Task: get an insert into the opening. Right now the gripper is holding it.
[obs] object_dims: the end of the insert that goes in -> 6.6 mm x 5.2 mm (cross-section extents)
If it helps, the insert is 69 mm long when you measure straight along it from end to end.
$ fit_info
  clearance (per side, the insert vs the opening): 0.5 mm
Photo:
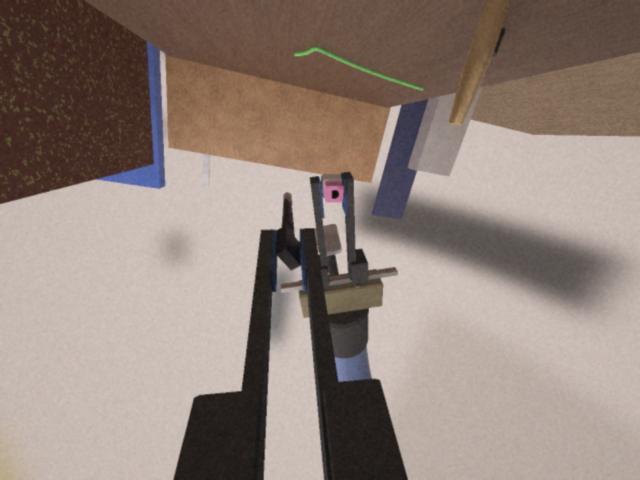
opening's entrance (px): (334,194)
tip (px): (287,196)
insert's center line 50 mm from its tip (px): (288,237)
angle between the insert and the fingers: 0 degrees
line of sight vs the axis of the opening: 25 degrees
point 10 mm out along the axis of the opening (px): (336,199)
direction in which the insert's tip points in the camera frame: [-0.11, -0.62, 0.78]
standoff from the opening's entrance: 8.5 mm
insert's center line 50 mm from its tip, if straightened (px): (287,232)
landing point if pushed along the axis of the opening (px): (287,191)
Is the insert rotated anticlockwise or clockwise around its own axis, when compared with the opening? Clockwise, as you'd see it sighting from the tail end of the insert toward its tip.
anticlockwise
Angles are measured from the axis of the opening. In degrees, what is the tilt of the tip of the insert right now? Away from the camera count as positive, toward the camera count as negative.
-4°
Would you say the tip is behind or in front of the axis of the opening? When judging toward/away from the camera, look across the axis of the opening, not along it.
in front
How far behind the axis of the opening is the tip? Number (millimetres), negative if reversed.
-9.9
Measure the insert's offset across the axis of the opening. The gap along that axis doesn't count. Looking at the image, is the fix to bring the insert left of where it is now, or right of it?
The fix is to bring it right.
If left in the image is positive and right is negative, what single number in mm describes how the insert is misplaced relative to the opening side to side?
+34.5 mm
